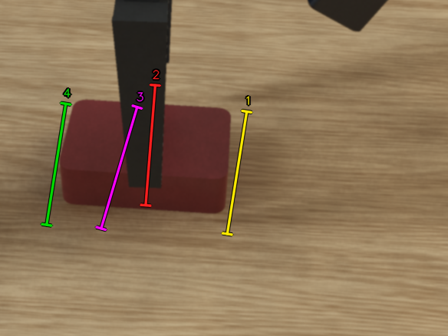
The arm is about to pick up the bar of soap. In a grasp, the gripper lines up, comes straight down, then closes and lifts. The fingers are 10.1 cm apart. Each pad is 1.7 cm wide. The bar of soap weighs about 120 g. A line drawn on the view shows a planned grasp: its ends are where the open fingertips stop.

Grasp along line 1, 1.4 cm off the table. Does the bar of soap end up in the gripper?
No.
